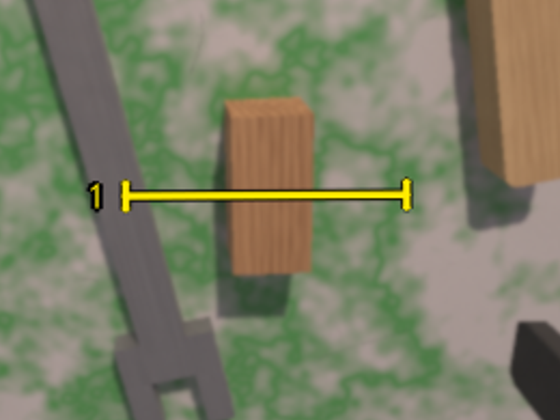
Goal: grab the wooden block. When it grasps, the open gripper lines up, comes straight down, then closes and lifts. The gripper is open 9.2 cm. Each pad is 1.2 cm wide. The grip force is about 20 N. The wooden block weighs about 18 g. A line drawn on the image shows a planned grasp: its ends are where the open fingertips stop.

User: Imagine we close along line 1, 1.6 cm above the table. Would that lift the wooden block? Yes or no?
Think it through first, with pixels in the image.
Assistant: Open fingertips: (125, 196) and (406, 194)
Way in: clear.
The fingers overlap it by 0.6 cm from their tips.
Width at the pads: 2.5 cm
Once gripped, the pads press on it head-on.
Weight: about 18 g
Center of mass: (267, 185), 0.2 cm horizontally from the middle of where it's gripped
The pads can hold that.
Answer: Yes
